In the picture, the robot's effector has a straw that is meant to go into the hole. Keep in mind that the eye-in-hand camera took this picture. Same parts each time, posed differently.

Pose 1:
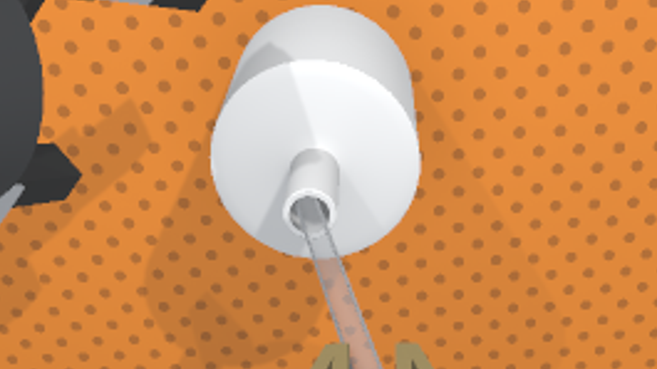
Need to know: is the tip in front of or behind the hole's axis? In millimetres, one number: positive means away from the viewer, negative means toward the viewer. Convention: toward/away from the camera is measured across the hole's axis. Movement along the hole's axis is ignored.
-4.9
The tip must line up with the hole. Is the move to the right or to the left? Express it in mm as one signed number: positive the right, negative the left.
0.8
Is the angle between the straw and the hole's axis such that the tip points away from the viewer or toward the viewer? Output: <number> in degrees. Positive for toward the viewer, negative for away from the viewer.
-2
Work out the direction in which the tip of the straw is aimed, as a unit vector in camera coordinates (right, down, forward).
[-0.22, -0.54, 0.82]

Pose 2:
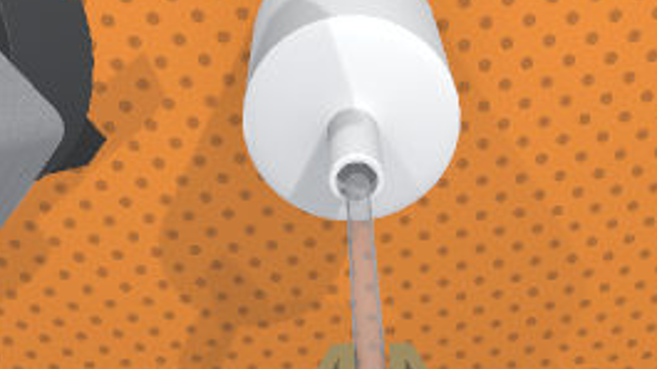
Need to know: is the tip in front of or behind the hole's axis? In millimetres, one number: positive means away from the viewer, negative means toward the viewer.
0.6
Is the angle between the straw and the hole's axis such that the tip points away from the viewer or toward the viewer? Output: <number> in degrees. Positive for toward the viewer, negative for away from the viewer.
0
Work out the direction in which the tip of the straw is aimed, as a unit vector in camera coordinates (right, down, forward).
[-0.06, -0.61, 0.79]

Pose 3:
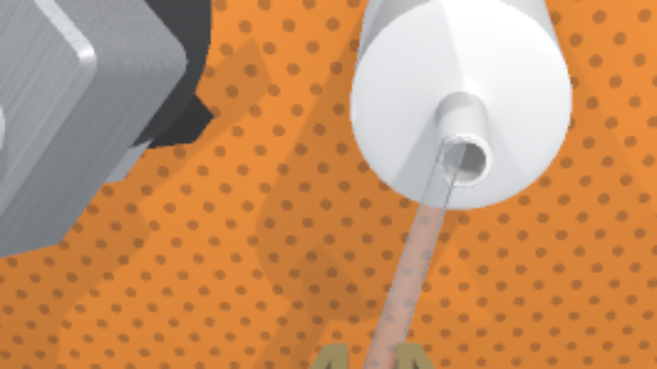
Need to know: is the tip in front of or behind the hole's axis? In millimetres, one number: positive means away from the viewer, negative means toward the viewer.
-5.4
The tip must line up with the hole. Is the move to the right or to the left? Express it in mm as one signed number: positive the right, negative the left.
2.6
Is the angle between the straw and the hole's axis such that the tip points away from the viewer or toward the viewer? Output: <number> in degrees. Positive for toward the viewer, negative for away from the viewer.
10
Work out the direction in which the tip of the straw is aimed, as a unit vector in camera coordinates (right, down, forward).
[0.22, -0.72, 0.66]
